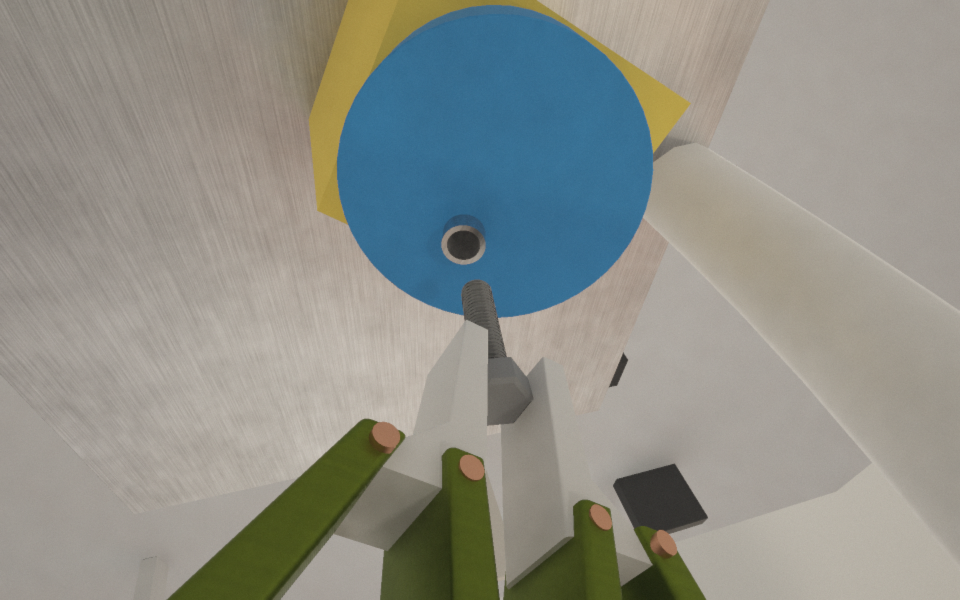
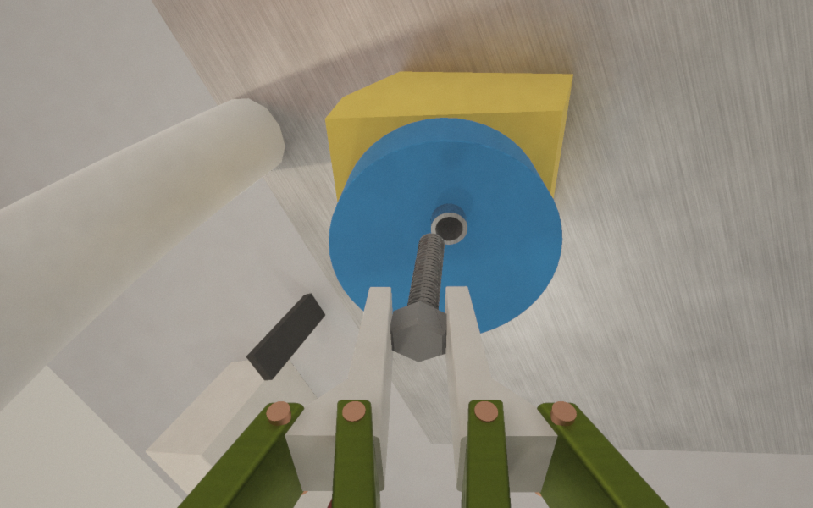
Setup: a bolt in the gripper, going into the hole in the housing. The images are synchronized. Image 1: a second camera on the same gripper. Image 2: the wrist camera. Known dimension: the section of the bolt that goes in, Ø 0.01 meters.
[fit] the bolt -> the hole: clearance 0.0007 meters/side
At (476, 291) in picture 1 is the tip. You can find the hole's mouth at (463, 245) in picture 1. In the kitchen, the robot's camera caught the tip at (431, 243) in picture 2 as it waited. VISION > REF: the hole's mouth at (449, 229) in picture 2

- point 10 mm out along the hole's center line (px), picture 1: (462, 260)
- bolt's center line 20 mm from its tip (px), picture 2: (427, 277)
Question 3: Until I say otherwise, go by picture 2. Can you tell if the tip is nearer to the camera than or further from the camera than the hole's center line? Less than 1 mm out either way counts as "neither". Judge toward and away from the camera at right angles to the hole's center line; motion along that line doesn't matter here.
nearer
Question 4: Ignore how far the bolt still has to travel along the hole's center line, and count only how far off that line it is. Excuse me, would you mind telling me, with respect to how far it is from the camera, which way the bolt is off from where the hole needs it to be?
Too near the camera
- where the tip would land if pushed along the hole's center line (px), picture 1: (476, 262)
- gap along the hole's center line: 1.81 cm
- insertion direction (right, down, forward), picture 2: [0.05, -0.54, 0.84]
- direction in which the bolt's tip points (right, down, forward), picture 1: [-0.11, -0.56, 0.82]
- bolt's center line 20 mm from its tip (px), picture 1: (483, 329)
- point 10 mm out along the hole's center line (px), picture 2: (450, 241)
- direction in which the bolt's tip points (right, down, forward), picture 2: [0.13, -0.59, 0.80]
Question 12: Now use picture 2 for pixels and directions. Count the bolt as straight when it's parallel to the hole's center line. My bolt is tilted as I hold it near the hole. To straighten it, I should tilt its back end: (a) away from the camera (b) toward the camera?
b
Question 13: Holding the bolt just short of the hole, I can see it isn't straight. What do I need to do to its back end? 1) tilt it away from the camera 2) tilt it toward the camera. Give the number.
2
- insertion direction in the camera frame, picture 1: [0.00, -0.57, 0.82]
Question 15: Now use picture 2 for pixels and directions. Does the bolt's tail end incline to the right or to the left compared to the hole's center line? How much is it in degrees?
left, 5°
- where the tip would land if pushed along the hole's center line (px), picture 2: (431, 220)
